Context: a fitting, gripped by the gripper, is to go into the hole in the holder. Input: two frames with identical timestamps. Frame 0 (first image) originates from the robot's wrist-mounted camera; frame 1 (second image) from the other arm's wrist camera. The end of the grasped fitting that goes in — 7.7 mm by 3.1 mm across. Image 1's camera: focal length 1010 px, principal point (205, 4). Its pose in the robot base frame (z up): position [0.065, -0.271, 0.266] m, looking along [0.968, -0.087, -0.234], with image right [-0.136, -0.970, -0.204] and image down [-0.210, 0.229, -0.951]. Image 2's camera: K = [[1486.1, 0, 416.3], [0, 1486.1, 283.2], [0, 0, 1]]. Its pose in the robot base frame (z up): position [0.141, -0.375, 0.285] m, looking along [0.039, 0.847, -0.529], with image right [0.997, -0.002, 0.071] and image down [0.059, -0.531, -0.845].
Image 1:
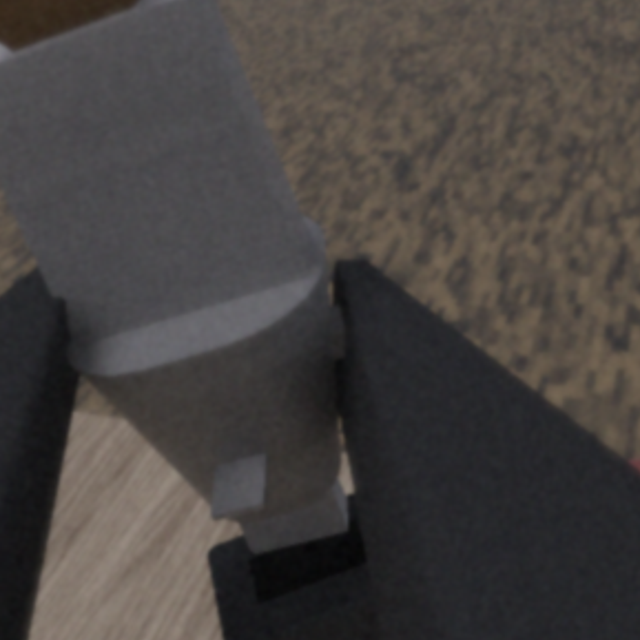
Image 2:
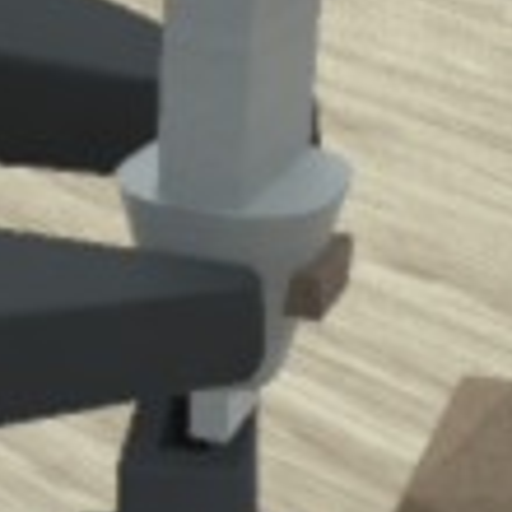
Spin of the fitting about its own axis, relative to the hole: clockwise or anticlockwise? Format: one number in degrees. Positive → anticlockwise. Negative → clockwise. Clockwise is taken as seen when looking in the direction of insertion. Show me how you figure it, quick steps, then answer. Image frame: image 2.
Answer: Across its leading end, its midline runs from (206, 416) to (241, 423)
Matched to the hole, that would run from (204, 418) to (242, 421)
So it's rolled about 14° clockwise
=> -14
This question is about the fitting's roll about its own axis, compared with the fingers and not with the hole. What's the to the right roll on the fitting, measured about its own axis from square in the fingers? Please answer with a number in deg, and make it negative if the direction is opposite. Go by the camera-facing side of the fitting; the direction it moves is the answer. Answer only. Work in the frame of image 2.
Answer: -6
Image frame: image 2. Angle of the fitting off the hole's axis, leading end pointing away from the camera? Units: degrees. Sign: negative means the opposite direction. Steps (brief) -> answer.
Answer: If it were straight, the fitting would be seen about 58° from end-on
It's seen about 62° from end-on
Its rear end leans 62 - 58 = 4° further from the camera, so its leading end points nearer to the camera
=> -4
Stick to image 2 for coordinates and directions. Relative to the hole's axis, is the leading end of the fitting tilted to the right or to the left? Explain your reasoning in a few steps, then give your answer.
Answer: Leading end at (223, 419)
30 mm back along its center line: (243, 70)
If it were straight, that would be at (222, 76)
The difference has a component of 21.6 px to the right
At about 13.35 px/mm, that's 21.6 / 13.35 = 1.6 mm
Its rear end leans asin(1.6 / 30) = 3° that way, so its leading end points to the left
=> left
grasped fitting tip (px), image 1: (300, 527)
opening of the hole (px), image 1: (308, 560)
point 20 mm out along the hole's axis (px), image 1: (229, 335)
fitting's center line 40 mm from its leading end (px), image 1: (96, 63)
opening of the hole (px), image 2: (190, 421)
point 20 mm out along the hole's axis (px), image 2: (187, 202)
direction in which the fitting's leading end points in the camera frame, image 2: [-0.10, 0.92, 0.38]
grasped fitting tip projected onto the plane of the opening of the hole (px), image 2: (223, 424)
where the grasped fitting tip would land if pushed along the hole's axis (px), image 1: (302, 532)
